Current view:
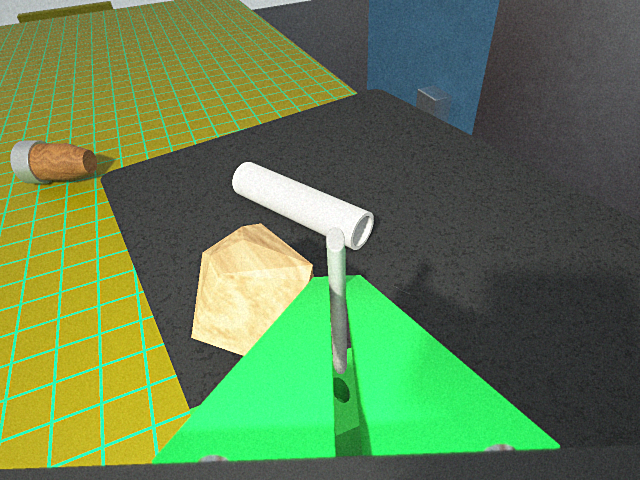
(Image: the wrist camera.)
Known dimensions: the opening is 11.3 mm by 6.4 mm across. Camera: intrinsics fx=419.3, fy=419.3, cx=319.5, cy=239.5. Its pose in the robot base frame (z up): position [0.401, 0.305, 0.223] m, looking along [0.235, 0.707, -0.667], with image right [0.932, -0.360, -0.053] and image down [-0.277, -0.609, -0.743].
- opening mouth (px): (340, 389)
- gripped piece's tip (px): (340, 362)
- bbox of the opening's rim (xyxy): [330, 376, 349, 402]
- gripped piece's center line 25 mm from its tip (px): (338, 318)
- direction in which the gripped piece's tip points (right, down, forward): [0.05, 0.75, 0.66]
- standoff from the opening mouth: 21.6 mm
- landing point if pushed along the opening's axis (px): (341, 392)
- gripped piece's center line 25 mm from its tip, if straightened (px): (338, 319)

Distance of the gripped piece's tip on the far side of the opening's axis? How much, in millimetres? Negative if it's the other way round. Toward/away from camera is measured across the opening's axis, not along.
-1.3

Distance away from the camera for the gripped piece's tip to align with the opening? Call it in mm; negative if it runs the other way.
1.3

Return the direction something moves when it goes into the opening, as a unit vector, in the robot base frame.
[0.00, 0.00, -1.00]

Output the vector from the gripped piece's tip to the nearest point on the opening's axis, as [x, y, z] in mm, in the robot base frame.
[0.1, 1.4, 0.0]

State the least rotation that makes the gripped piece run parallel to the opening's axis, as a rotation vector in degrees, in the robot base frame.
[0, 0, 0]

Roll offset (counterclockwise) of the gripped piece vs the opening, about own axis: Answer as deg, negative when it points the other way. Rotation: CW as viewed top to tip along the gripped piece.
-21

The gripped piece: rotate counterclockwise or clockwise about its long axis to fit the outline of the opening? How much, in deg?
counterclockwise, 21 degrees
